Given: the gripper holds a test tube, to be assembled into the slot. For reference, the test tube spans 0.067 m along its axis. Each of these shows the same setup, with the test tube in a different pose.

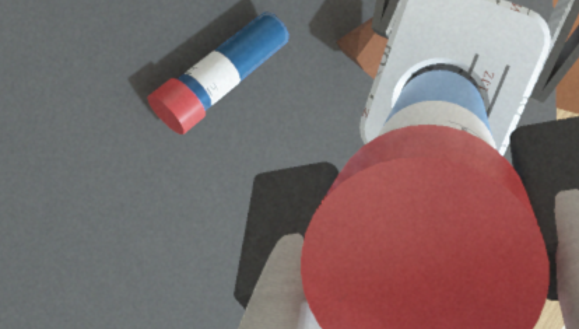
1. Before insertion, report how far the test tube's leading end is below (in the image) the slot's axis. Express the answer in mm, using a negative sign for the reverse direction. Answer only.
0

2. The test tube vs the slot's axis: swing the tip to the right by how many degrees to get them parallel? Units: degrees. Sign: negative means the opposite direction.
0

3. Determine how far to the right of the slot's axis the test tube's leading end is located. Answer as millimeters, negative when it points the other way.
0

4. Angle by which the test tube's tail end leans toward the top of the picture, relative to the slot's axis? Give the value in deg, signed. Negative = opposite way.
0
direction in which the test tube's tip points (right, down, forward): [0.12, -0.27, 0.95]

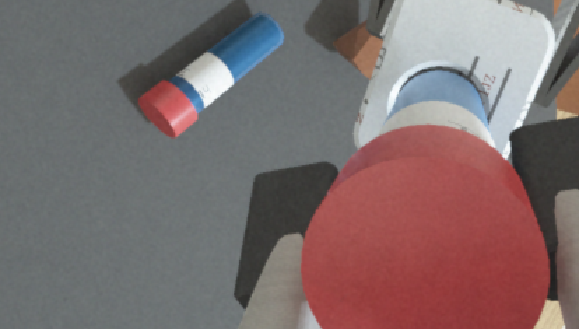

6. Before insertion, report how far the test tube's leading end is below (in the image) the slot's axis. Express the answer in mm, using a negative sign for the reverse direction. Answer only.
0

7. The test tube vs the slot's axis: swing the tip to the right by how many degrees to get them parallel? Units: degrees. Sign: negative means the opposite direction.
0

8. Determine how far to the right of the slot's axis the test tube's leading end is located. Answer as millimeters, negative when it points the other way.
0

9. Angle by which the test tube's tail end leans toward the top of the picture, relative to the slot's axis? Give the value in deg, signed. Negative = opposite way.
0
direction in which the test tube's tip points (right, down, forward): [0.12, -0.27, 0.96]

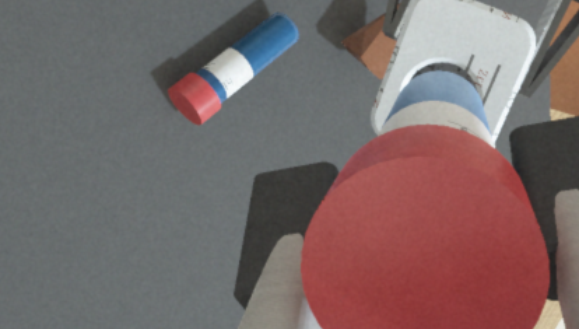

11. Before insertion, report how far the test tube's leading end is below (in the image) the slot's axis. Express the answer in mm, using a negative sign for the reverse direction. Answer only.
-2

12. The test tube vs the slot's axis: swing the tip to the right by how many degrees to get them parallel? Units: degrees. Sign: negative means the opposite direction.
0

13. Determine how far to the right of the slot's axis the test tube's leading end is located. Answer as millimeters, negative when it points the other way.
0

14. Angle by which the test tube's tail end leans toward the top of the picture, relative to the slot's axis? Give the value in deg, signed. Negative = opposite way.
0
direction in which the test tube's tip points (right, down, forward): [0.12, -0.27, 0.96]

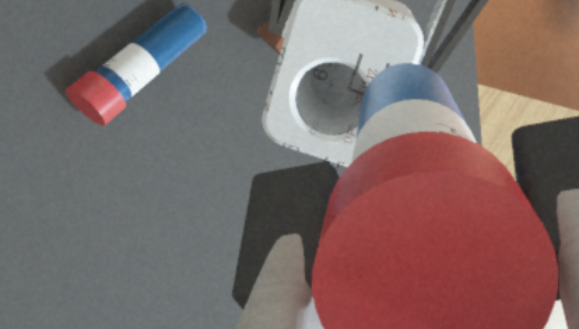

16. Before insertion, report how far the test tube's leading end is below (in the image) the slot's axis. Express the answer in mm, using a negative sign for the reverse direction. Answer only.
-4

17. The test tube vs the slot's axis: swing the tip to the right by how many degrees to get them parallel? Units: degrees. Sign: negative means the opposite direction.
0

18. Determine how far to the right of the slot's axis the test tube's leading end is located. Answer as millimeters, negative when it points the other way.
17

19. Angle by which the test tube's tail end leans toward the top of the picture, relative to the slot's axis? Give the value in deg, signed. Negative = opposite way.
0
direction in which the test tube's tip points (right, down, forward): [0.01, -0.31, 0.95]

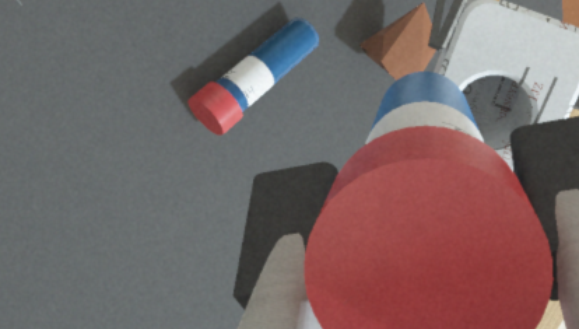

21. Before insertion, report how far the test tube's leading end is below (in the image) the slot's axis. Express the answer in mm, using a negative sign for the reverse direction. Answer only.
-4

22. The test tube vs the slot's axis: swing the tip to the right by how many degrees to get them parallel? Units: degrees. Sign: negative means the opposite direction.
3

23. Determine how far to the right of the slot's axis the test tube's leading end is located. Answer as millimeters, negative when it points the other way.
-15

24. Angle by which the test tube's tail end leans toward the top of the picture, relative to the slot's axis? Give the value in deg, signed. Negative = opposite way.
0
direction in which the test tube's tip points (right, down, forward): [0.07, -0.27, 0.96]

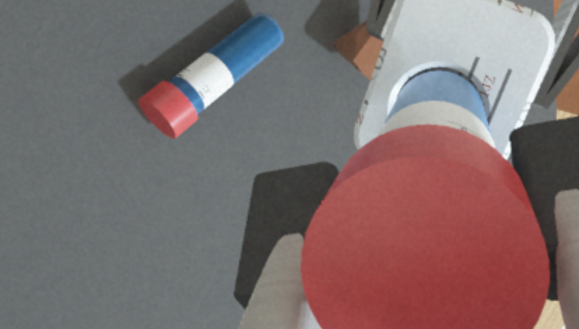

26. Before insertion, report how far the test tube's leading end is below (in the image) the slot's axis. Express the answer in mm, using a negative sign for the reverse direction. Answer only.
0

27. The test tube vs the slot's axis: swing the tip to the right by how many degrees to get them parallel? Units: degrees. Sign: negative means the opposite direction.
0

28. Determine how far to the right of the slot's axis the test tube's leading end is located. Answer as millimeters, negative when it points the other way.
0

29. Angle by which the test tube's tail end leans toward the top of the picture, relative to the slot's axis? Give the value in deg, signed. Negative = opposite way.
0
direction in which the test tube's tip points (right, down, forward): [0.12, -0.27, 0.96]

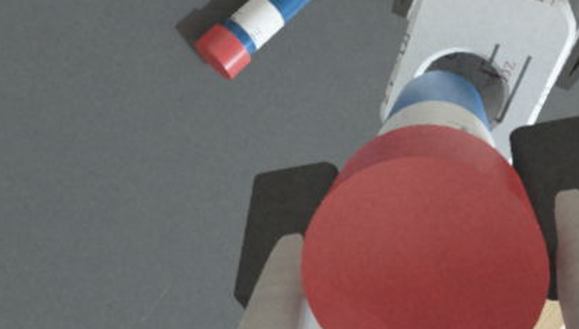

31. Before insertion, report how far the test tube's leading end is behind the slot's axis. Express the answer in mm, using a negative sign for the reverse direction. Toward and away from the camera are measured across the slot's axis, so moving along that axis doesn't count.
2

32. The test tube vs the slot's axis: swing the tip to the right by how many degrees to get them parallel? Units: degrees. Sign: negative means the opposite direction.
3

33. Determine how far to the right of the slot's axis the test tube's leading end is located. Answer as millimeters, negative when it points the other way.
-3

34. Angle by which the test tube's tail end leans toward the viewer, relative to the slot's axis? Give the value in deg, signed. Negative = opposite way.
11
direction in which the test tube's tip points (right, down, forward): [0.12, -0.27, 0.96]

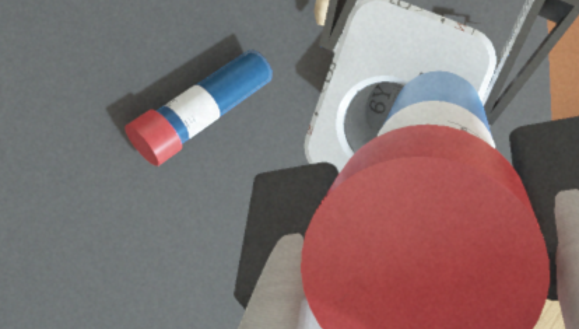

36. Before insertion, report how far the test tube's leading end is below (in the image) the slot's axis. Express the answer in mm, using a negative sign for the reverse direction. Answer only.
-3

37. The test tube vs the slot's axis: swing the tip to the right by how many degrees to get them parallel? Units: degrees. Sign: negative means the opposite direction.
1

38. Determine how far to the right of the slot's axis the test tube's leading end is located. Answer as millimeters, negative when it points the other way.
11

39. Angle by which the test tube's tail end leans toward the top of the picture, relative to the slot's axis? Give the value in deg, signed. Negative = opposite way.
-6
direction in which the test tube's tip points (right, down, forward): [0.12, -0.27, 0.96]
